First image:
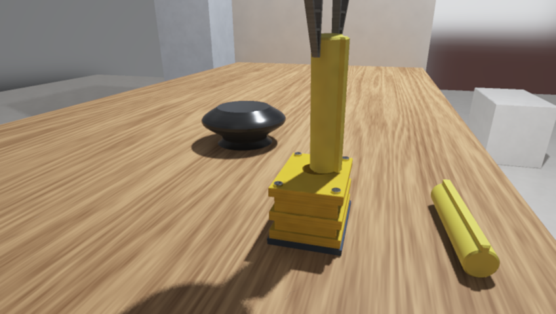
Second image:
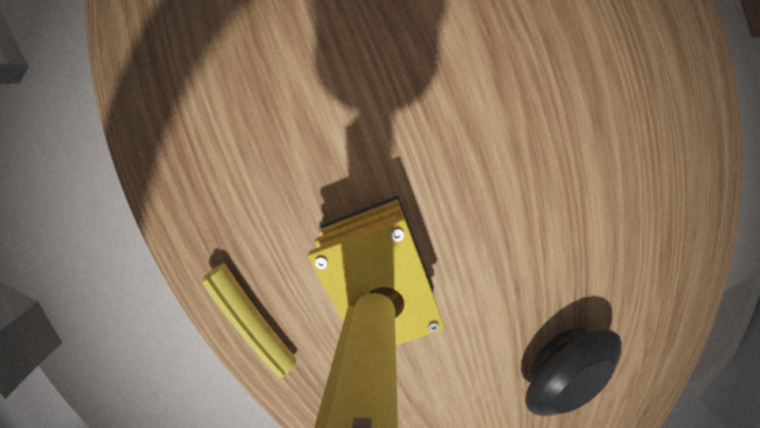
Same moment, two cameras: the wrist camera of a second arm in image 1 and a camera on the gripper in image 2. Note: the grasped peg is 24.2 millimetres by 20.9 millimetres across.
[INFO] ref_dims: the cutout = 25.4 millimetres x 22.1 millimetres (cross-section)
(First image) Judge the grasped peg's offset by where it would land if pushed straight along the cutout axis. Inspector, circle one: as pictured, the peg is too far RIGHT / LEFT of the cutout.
Right
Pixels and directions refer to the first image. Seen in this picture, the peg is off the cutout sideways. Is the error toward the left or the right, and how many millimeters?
Toward the right, 5.2 mm
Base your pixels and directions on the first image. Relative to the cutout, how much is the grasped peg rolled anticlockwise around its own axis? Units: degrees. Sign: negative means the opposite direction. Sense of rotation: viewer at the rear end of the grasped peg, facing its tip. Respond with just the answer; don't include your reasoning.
-21
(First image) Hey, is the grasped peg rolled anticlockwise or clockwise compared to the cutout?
clockwise
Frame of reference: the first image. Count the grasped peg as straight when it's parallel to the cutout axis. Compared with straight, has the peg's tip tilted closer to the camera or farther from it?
Farther from the camera.
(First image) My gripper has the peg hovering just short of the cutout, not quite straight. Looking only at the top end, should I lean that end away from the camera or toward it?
Away from the camera.
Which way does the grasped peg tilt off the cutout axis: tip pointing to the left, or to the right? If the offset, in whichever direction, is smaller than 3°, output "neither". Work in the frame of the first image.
neither
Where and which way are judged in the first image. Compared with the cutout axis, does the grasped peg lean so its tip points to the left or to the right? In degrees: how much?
right, 1°
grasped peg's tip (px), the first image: [323, 167]
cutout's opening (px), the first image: [316, 168]
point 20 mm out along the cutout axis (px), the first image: [317, 143]
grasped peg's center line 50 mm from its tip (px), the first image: [325, 104]
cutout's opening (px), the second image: [383, 305]
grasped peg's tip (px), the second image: [374, 310]
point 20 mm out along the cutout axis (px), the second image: [384, 328]
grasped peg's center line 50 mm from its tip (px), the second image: [368, 373]
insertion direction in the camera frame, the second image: [-0.02, -0.28, 0.96]
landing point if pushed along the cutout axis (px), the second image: [374, 308]
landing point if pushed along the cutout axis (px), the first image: [323, 169]
